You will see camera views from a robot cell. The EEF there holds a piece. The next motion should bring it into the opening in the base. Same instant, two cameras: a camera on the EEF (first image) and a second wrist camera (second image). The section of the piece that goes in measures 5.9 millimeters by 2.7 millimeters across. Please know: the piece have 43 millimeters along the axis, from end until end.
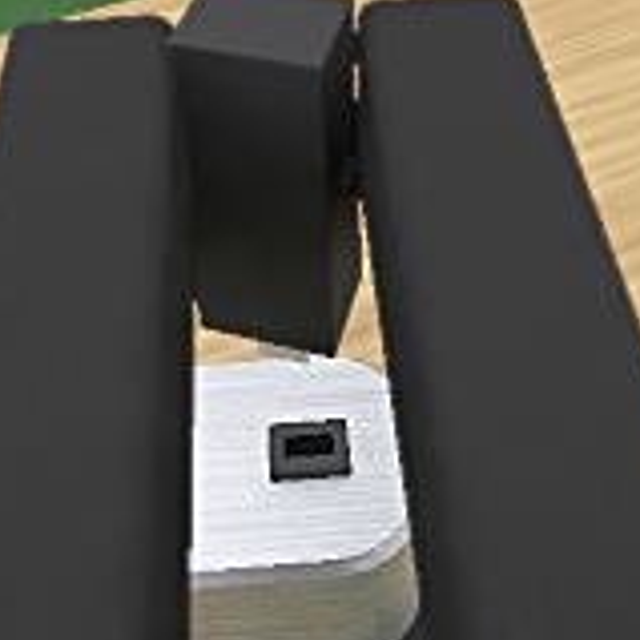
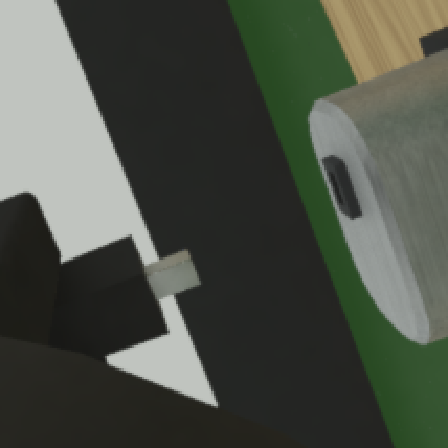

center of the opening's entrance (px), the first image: [308, 445]
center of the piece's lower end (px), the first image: [286, 348]
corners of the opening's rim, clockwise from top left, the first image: [283, 436], [332, 432], [334, 454], [284, 458]
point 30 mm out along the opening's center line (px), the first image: [298, 283]
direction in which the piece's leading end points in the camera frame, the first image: [0.04, 0.80, 0.60]
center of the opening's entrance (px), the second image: [336, 188]
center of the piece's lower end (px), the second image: [193, 266]
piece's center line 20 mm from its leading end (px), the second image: [79, 310]
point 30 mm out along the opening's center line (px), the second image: [168, 253]
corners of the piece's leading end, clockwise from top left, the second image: [186, 248], [190, 258], [201, 284], [196, 274]
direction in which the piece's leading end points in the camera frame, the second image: [0.93, -0.37, -0.07]
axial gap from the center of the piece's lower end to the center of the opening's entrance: 26.8 mm
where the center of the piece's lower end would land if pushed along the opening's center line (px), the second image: [351, 206]
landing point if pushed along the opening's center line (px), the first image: [297, 490]
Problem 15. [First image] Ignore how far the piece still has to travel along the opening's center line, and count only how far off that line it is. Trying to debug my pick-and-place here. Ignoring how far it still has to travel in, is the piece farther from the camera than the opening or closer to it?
Closer
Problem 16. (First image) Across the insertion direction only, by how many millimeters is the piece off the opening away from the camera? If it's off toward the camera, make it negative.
-5.8 mm
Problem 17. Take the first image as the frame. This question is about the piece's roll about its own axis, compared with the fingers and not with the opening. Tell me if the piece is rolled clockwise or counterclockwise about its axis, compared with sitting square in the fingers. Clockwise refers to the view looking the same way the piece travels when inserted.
clockwise
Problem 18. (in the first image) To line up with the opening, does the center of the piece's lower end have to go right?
yes
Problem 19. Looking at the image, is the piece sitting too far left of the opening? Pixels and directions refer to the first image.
Yes
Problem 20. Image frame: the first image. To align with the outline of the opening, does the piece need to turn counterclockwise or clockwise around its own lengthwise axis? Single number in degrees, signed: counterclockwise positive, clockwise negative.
21
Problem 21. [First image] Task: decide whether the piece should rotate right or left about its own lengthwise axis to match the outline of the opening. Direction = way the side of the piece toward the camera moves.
right
